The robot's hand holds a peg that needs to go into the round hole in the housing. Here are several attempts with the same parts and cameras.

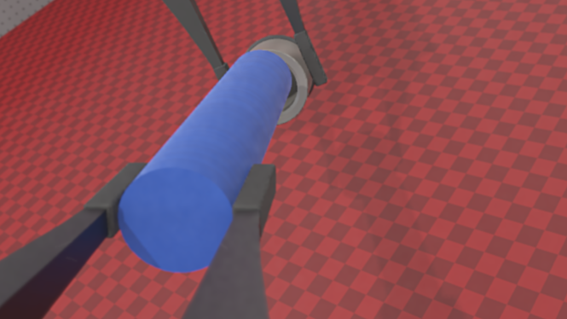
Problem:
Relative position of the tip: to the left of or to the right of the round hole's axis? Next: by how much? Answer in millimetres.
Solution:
0.4 mm right

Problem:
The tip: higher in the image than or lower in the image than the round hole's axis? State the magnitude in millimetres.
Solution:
8.1 mm higher

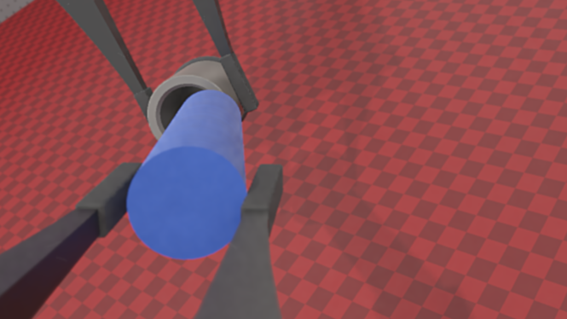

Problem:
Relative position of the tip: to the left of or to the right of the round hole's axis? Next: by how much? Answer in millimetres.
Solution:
8.4 mm right

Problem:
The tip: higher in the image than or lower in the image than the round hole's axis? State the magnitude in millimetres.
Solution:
0.3 mm lower

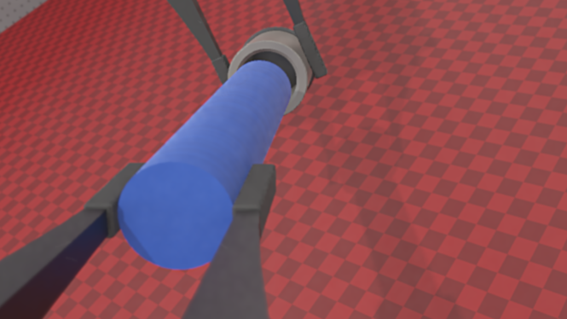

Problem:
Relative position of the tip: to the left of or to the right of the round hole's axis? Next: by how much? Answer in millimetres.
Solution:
0.0 mm

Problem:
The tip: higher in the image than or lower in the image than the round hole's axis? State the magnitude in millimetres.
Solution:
0.0 mm

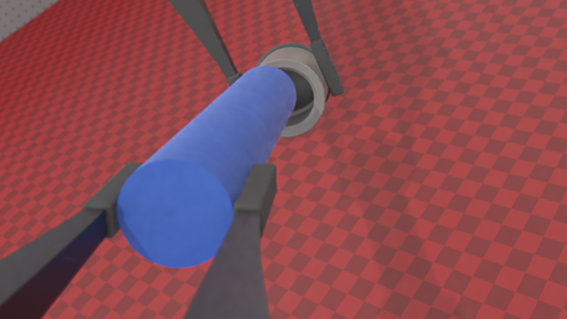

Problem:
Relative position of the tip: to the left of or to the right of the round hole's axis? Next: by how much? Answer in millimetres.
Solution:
5.3 mm left

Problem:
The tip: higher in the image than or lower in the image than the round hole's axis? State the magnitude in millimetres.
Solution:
4.6 mm higher
